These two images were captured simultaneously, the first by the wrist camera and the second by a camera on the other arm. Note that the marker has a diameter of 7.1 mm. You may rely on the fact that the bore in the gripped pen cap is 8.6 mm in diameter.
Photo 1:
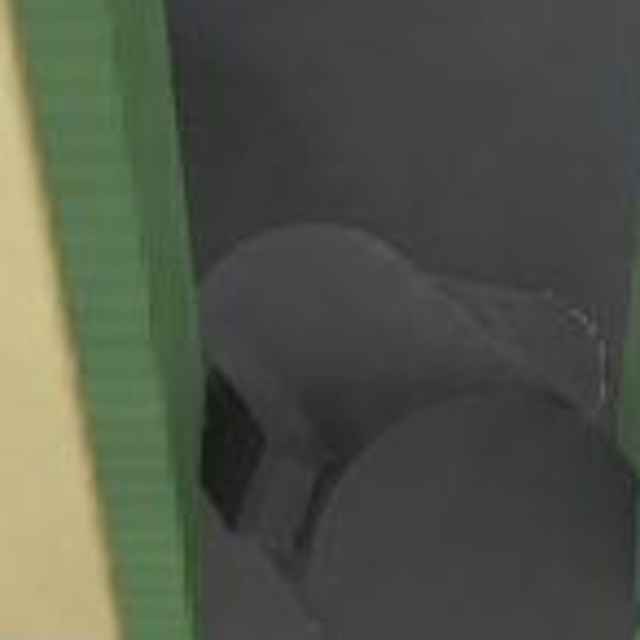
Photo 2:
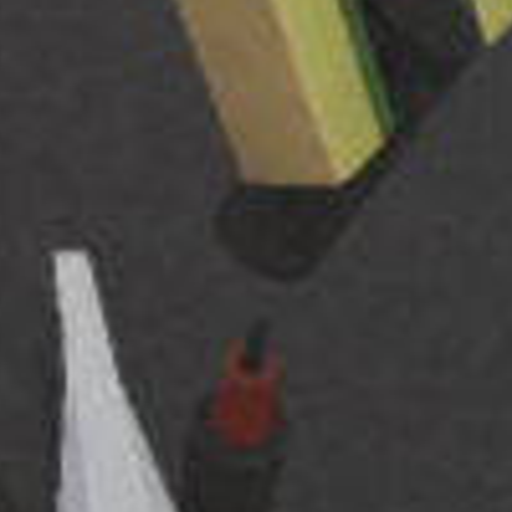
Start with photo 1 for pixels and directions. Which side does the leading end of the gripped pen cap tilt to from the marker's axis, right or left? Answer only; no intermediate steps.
left

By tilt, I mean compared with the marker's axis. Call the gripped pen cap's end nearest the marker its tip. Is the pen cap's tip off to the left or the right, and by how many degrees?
The left, 20°

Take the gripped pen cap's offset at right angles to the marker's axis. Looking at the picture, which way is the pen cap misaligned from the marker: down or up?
Up

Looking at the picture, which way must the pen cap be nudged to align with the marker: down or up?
Down

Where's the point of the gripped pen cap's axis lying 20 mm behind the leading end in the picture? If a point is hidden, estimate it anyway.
[404, 472]

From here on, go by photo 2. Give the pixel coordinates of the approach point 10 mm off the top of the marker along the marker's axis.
[270, 269]

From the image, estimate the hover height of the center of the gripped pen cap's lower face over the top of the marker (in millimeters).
13.8

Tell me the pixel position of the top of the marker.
[259, 323]

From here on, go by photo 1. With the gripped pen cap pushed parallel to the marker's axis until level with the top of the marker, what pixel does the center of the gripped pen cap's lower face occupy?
[356, 358]

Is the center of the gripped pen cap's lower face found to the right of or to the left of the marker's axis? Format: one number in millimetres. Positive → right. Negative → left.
-0.2

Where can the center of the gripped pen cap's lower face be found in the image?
[309, 359]

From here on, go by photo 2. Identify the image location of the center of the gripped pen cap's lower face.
[263, 242]

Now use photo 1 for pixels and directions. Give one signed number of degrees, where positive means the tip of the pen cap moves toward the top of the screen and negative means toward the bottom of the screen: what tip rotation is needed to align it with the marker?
-12

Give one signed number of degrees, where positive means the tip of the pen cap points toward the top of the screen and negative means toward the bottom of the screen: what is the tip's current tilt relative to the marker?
12

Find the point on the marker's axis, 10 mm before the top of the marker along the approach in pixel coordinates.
[327, 388]

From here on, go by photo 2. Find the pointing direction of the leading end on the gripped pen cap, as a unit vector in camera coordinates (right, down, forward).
[-0.35, 0.67, 0.66]

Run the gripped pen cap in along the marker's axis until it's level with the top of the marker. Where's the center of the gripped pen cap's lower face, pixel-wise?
[249, 318]

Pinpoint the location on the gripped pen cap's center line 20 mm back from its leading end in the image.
[358, 109]

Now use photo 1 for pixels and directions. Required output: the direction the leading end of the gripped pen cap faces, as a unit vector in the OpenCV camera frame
[-0.22, -0.27, 0.94]

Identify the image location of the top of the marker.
[359, 385]

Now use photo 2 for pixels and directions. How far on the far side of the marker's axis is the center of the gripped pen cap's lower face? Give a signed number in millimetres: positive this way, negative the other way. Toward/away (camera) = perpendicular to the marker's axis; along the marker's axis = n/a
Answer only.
0.4

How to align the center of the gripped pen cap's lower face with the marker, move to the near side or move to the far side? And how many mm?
0.4 mm to the near side

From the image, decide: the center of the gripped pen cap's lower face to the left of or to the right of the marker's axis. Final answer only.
left
